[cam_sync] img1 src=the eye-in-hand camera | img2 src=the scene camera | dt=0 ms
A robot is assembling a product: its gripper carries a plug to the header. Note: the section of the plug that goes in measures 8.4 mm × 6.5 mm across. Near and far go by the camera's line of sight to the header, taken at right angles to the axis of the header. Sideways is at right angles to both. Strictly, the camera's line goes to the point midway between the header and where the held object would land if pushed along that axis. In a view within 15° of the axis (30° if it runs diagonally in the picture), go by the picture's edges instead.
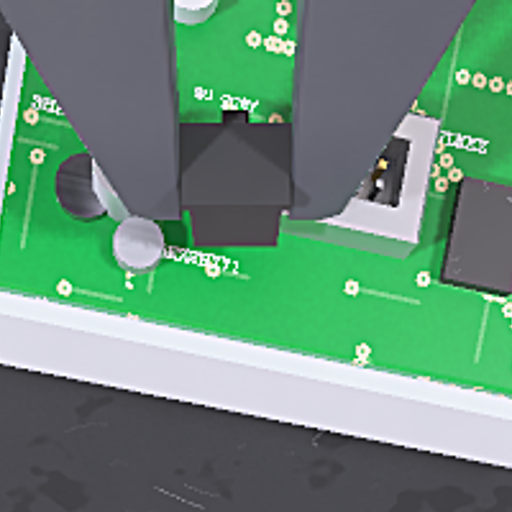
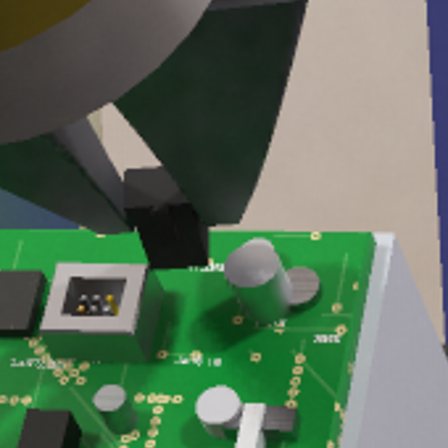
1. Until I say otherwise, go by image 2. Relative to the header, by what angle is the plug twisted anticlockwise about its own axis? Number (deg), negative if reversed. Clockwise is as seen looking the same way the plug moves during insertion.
11
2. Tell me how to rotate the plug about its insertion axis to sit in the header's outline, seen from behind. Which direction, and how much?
Clockwise, 11 degrees
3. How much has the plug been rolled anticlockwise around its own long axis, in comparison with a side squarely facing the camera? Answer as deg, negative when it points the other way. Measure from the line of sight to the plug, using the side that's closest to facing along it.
-15
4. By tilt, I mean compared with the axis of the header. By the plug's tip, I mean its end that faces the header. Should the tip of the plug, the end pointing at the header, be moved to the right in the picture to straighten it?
Yes
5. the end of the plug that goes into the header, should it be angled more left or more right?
right
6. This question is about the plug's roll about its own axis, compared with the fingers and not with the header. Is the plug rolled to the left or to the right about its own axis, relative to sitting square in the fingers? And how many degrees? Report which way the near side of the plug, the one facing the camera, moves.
0°
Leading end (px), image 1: (235, 214)
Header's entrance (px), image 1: (363, 164)
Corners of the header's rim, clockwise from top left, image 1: (327, 120), (410, 140), (397, 208), (314, 189)
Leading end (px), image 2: (181, 251)
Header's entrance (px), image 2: (93, 296)
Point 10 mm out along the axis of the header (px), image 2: (72, 256)
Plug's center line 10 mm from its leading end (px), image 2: (167, 210)
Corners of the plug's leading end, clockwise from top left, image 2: (152, 236), (210, 231), (210, 267), (151, 272)
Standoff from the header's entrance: 0.7 mm
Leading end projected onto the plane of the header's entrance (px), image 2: (182, 254)
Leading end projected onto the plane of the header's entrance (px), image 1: (234, 216)
